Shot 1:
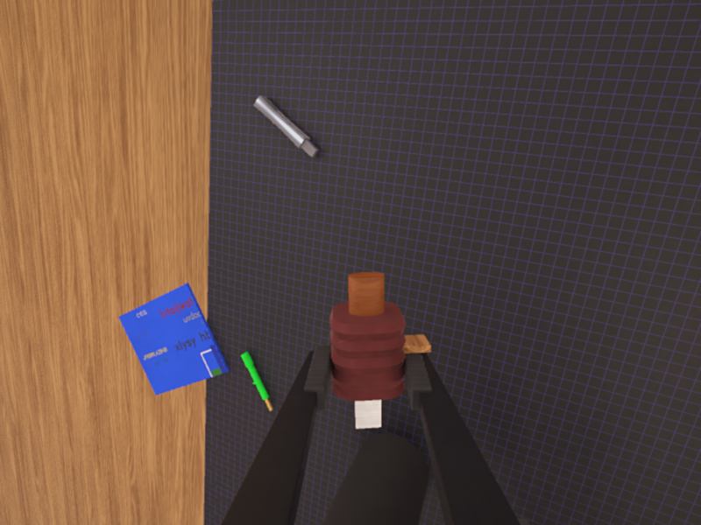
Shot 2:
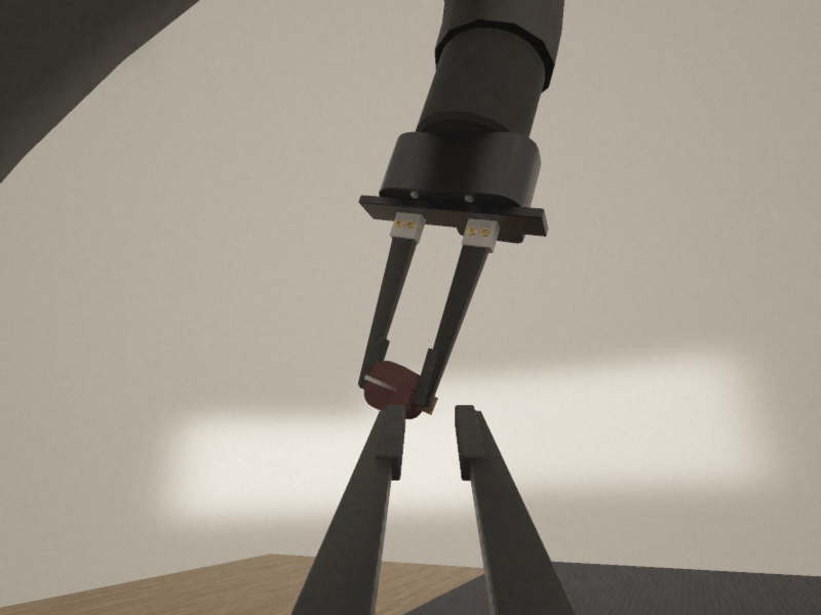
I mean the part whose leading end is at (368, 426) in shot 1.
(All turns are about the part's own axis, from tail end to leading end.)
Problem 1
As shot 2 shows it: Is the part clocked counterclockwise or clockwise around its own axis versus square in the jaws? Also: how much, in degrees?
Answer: clockwise, 6°
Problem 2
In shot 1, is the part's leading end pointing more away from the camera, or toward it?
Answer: away
